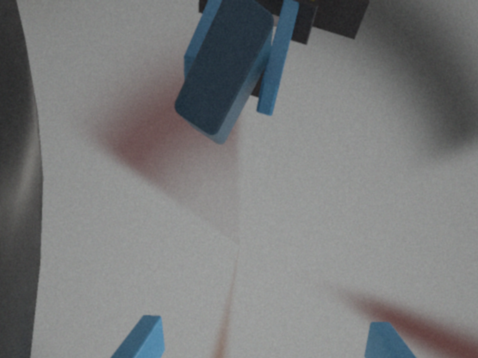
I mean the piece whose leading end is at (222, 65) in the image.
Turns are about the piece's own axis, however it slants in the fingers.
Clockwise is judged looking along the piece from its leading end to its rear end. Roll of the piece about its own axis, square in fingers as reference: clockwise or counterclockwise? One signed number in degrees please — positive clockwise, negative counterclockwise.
+17
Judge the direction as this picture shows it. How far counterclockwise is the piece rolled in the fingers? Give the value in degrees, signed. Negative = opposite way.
-17
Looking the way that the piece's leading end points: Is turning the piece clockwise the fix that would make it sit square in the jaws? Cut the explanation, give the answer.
yes
